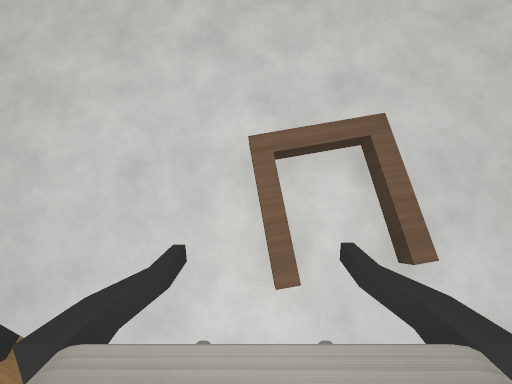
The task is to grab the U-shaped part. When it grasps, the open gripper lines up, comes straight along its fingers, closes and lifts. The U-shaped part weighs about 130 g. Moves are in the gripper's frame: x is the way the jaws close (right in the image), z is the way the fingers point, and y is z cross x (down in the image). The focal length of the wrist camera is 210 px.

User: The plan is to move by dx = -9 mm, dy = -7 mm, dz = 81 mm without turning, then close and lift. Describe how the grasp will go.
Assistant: It's held firmly, and lifts cleanly.

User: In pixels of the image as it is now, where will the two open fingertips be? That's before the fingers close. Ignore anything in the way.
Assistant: [204, 210] and [303, 208]

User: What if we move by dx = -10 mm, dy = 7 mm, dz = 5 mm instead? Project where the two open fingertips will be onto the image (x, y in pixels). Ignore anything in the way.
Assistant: [175, 258] and [323, 257]

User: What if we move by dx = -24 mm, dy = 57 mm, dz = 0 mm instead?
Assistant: [161, 325] and [302, 325]

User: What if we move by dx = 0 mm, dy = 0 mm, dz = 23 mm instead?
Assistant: [196, 239] and [329, 237]

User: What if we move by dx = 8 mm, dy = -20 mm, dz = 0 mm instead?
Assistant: [195, 225] and [354, 223]
